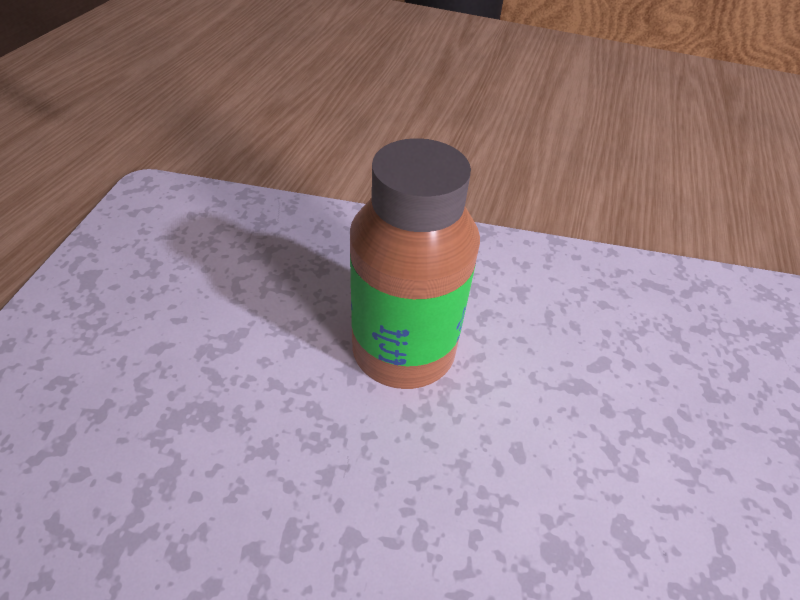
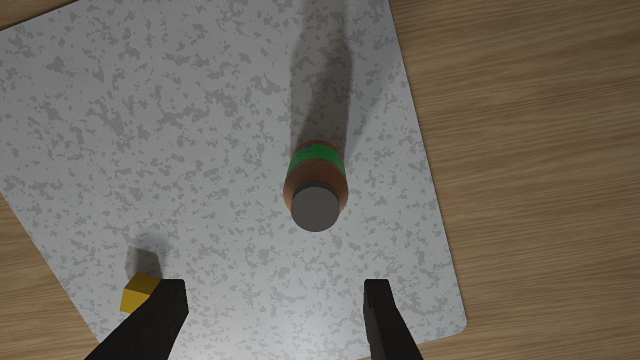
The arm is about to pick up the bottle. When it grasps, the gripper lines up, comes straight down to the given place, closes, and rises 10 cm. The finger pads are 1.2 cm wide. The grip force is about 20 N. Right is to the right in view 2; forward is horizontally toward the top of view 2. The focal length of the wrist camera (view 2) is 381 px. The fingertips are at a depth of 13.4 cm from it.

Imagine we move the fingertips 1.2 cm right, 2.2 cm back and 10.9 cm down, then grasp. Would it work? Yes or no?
No
